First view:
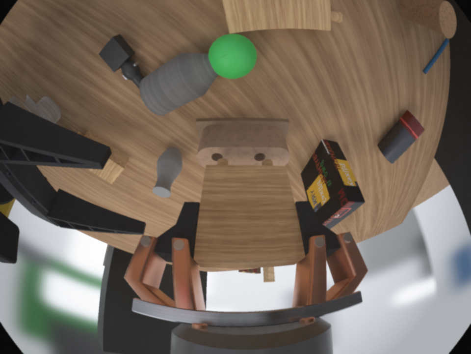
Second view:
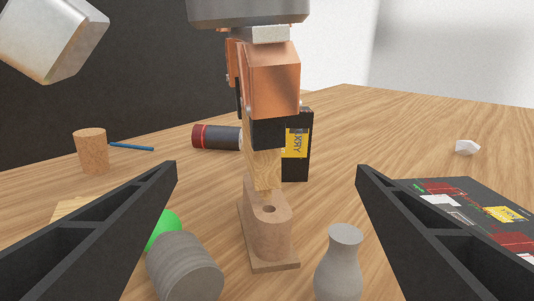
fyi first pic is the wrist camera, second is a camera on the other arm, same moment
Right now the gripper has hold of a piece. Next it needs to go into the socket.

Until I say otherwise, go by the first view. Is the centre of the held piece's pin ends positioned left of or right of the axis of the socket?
right

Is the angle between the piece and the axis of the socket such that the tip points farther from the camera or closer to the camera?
farther

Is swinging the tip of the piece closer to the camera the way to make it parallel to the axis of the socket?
yes
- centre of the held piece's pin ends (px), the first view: (245, 161)
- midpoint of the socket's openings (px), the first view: (238, 157)
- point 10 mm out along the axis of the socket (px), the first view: (238, 168)
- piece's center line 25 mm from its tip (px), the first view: (246, 194)
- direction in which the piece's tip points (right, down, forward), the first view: [0.00, -0.74, 0.67]
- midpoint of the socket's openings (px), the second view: (263, 196)
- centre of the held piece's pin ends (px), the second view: (261, 185)
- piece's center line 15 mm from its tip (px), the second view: (260, 163)
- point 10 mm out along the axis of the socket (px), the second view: (264, 181)
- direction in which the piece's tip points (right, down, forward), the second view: [0.03, 0.93, 0.38]
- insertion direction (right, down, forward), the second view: [-0.03, 0.93, 0.37]
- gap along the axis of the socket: 4.9 mm
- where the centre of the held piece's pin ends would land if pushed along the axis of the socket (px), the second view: (261, 192)
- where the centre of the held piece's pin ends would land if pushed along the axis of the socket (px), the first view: (244, 156)
